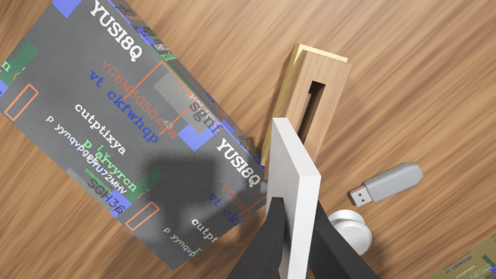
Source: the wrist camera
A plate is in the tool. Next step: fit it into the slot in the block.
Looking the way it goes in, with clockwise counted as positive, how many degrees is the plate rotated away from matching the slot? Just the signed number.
-14
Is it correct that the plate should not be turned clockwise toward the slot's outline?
No
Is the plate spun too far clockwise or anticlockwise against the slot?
anticlockwise
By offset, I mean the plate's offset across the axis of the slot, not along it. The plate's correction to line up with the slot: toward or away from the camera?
Toward
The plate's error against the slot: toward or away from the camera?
Away
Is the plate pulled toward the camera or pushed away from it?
pushed
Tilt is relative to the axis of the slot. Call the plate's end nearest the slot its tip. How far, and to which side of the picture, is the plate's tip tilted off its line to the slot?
8° to the left
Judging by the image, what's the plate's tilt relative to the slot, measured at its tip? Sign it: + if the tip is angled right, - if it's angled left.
-8°
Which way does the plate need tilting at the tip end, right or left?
Right
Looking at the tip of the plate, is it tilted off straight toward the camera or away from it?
Toward
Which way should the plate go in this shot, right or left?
It should go right.
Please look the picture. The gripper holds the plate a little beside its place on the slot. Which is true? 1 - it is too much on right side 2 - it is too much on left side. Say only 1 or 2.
2
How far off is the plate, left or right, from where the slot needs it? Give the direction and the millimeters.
15.2 mm left
